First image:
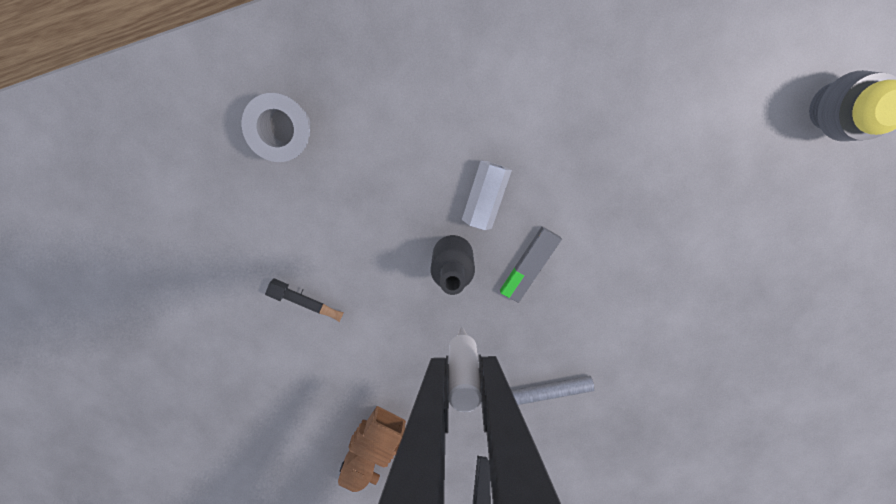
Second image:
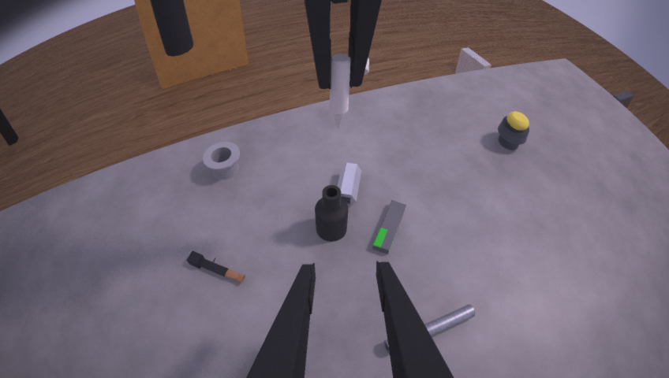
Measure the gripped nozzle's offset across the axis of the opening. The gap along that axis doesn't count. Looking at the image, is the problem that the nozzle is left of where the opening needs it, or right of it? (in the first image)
It's right of it.
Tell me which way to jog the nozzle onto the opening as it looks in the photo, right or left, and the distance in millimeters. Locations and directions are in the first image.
Left, 5 millimeters
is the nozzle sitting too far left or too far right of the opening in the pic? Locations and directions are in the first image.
too far right
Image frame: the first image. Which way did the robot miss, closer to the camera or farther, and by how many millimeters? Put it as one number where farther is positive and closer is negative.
-3 mm
